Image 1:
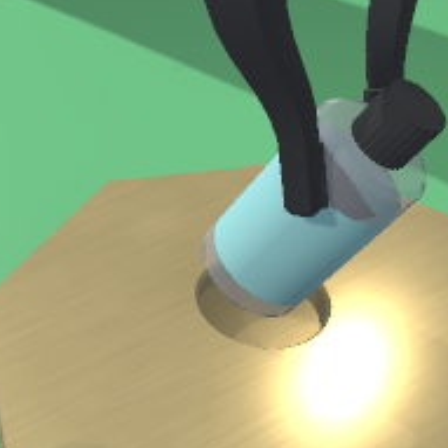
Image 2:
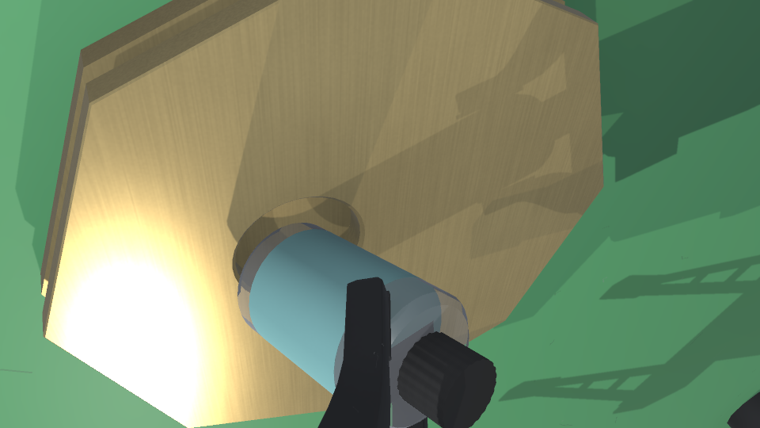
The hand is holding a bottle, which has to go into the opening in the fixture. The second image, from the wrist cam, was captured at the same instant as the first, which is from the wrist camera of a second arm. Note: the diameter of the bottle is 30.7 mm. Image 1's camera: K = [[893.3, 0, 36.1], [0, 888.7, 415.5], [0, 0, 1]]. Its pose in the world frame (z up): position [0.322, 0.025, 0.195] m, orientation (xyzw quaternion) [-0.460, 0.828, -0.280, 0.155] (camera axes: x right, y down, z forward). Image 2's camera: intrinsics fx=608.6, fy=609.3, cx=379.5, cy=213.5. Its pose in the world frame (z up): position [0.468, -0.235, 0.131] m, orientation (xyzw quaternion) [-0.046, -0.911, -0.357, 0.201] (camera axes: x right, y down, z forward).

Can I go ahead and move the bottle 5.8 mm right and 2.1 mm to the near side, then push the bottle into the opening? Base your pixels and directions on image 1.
Not yet. Swing the bottle's back end 25° left, pivoting on its leading end. Then make that move, and push it straight in.
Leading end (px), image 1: (247, 273)
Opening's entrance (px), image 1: (262, 298)
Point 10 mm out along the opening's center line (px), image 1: (270, 271)
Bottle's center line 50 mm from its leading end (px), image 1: (379, 143)
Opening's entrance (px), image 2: (301, 251)
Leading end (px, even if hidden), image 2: (287, 277)
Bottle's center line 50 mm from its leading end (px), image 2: (425, 367)
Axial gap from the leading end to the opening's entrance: 5.7 mm
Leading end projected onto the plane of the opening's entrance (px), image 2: (280, 261)
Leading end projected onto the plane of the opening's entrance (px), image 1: (243, 288)
